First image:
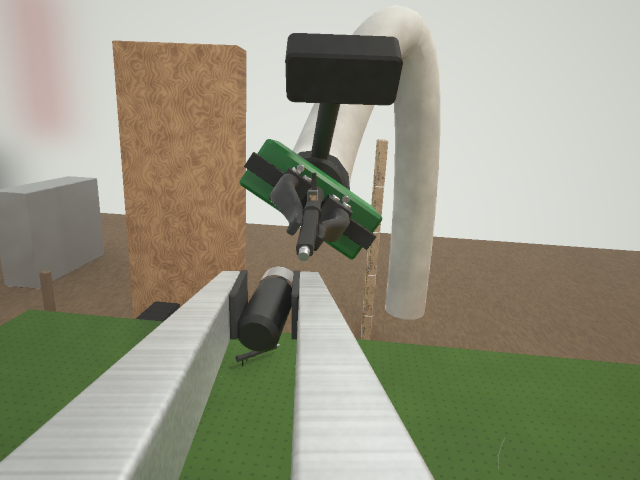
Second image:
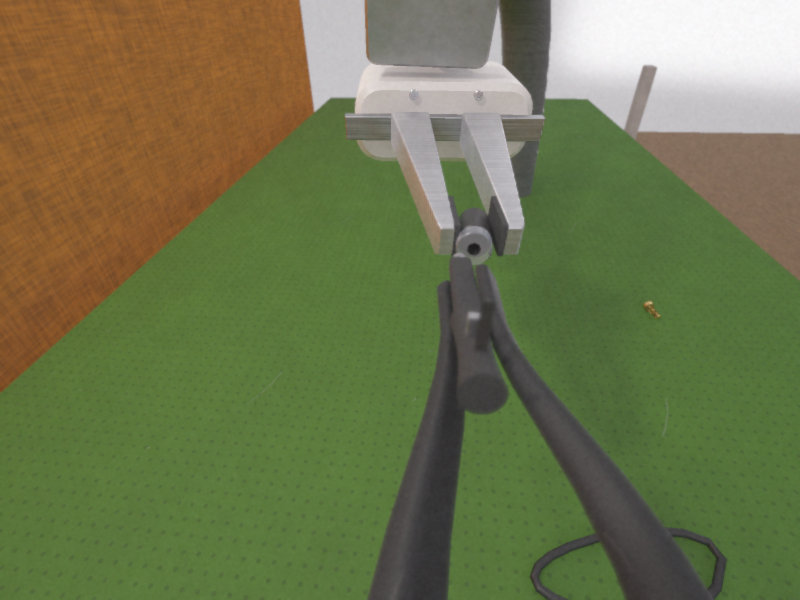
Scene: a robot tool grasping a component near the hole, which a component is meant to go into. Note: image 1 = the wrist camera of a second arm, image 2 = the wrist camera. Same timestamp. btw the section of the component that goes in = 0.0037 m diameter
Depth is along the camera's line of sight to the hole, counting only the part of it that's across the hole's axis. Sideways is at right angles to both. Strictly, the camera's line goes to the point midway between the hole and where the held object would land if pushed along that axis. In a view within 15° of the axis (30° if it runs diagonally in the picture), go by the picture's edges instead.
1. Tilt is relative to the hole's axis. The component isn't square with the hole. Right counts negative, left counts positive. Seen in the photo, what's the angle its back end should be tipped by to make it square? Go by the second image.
5°
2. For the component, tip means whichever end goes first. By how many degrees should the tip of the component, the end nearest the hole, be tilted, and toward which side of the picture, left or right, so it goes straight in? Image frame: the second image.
5° to the right
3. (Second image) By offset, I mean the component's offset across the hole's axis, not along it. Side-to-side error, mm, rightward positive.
-4.4 mm
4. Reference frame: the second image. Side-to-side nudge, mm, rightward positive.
4.4 mm
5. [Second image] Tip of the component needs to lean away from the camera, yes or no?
No
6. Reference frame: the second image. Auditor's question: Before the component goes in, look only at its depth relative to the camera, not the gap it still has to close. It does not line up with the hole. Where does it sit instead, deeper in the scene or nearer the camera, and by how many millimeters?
Nearer the camera, 2.8 mm
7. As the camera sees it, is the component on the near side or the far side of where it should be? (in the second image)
the near side
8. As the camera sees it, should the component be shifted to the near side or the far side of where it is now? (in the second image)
the far side
